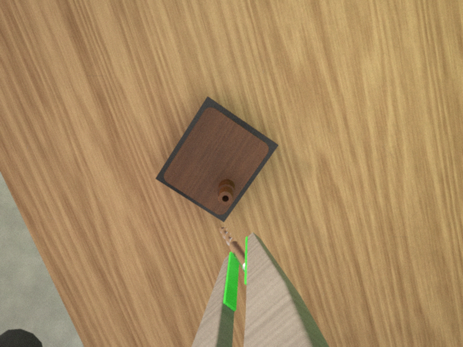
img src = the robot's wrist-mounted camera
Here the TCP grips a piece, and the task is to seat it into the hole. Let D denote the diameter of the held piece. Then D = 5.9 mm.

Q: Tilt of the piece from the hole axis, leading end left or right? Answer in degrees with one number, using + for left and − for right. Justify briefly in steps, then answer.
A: Leading end at [222, 229]
50 mm back along its center line: [236, 249]
If it were straight, that would be at [219, 265]
The difference has a component of 15.9 px right
At about 1.85 px/mm, that's 15.9 / 1.85 = 8.6 mm
Its back end leans asin(8.6 / 50) = 10° that way, so its leading end points left
Answer: 10
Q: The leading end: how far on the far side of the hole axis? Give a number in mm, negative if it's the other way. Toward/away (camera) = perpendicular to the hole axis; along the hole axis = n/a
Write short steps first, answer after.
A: Leading end at [222, 229], hole at [225, 198]
Gap along the axis ≈ 71.6 mm
Pushed straight in, it lands at [226, 199]
Its miss has a component of 0.5 px farther from the camera
Scale that way ≈ 1.01 px/mm
Offset = 0.5 / 1.01 = 0.5 mm
Answer: 0.5
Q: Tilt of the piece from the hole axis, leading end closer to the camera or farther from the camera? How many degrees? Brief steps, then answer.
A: Leading end at [222, 229]
50 mm back along its center line: [236, 249]
If it were straight, that would be at [219, 265]
The difference has a component of 16.2 px closer to the camera
At about 1.7 px/mm, that's 16.2 / 1.7 = 9.5 mm
Its back end leans asin(9.5 / 50) = 11° that way, so its leading end points farther from the camera
Answer: farther, 11°
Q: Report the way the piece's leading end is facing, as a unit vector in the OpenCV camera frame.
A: [-0.18, -0.03, 0.98]
